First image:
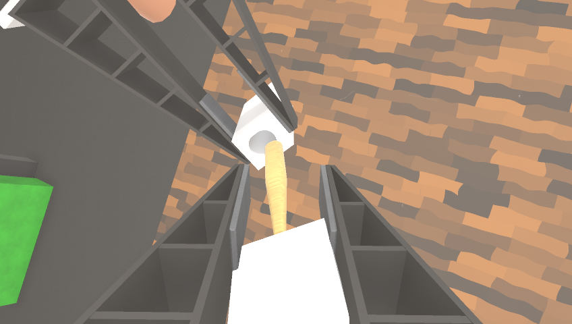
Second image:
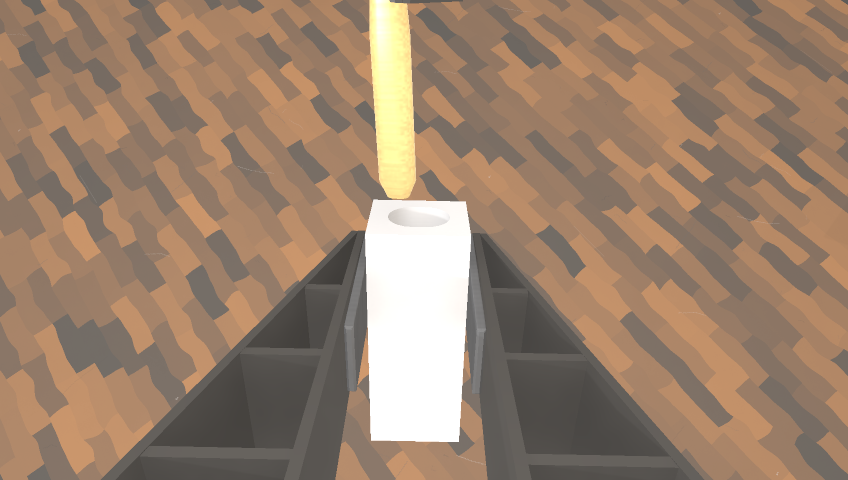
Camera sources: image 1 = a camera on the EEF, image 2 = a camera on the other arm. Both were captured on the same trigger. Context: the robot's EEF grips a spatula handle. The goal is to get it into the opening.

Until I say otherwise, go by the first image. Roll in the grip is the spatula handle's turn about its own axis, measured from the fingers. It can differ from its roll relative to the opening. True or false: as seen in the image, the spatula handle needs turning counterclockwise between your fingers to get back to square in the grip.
False

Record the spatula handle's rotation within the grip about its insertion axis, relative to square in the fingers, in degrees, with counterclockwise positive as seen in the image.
+21°

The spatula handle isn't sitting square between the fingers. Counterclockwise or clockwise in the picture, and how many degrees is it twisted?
Counterclockwise, 21°

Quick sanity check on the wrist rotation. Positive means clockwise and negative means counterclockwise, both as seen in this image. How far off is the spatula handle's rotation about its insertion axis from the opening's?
19°

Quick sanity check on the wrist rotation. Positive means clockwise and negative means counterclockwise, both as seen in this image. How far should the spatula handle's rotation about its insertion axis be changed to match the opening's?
-19°

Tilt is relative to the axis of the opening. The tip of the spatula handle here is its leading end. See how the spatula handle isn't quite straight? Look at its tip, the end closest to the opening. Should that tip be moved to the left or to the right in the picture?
Right

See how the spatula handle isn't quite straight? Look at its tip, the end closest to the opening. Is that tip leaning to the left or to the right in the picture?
Left

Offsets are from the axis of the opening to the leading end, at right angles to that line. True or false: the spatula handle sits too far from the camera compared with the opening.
False

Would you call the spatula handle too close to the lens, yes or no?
Yes

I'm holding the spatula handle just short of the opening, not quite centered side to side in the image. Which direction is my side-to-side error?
Rightward.

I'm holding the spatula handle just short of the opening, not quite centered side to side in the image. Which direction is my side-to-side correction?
Leftward.
